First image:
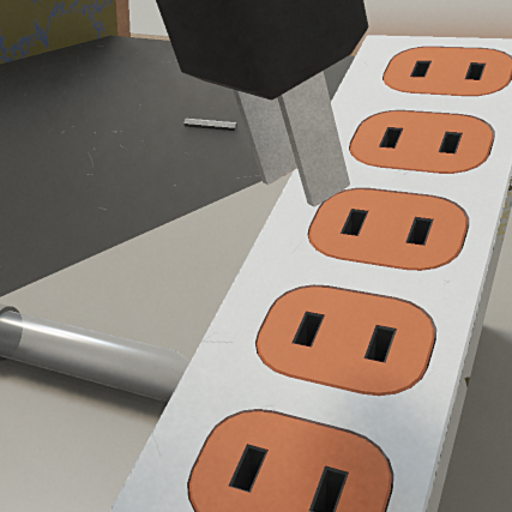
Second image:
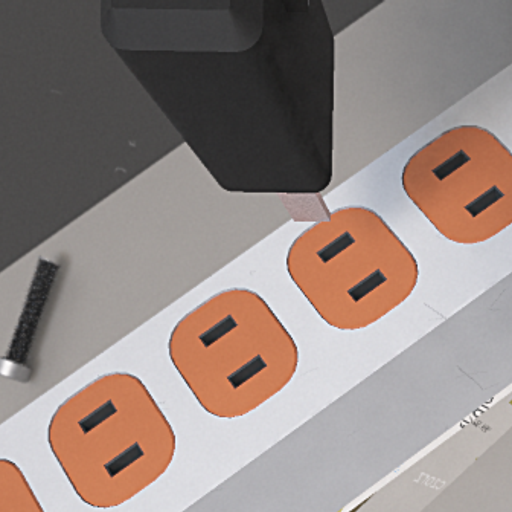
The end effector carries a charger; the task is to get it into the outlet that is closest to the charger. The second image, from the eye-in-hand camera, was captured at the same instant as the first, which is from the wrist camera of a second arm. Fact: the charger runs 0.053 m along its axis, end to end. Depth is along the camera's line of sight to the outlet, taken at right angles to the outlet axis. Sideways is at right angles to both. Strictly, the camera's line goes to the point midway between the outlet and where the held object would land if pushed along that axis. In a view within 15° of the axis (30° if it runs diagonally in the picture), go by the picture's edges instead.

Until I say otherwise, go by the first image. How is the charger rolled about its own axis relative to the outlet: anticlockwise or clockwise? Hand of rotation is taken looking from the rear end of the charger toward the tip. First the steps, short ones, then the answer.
Across its tip, its midline runs from (287, 196) to (322, 175)
Matched to the outlet, that would run from (298, 197) to (311, 174)
So it's rolled about 38° clockwise
So: Clockwise

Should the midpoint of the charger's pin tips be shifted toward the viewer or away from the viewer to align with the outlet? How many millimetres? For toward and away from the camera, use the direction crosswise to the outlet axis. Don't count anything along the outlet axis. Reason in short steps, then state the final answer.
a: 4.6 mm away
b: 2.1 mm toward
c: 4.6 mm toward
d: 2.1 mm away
The first image: tip at (304, 185), outlet at (343, 335)
The second image: tip at (313, 181), outlet at (351, 265)
Let g be the gap along the axis, d the offset away from the first image's camera, and s the offset to the right in the first image
s ≈ -6.7 mm
In the first image it looks 22.3 mm out along the axis: 0.69 g + 0.73 d + 0.03 s = 22.3
In the second image it looks 14.5 mm out along the axis: 0.65 g - 0.32 d + 0.69 s = 14.5
Solving: g = 30.4 mm, d = 2.1 mm
So: b

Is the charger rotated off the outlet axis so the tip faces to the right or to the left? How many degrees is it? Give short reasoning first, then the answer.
Tip at (304, 185)
20 mm back along its center line: (268, 55)
If it were straight, that would be at (304, 55)
The difference has a component of 37.8 px to the left
At about 7.8 px/mm, that's 37.8 / 7.8 = 4.8 mm
Its rear end leans asin(4.8 / 20) = 14° that way, so its tip points to the right
So: 14° right

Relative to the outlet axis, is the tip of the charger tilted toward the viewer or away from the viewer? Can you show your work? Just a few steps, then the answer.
If it were straight, the charger would be seen about 55° from end-on
It's seen about 63° from end-on
Its rear end leans 63 - 55 = 8° away from the viewer, so its tip points toward the viewer
So: Toward
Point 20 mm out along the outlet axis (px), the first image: (348, 248)
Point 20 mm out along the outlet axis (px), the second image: (316, 199)
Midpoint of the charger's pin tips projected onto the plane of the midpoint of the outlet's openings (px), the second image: (368, 287)
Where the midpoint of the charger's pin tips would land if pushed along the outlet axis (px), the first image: (305, 327)

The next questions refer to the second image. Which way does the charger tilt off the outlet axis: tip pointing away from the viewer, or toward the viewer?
Away

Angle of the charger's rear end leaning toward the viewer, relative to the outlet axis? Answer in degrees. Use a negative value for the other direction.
16

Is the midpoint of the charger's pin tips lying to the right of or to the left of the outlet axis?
Right
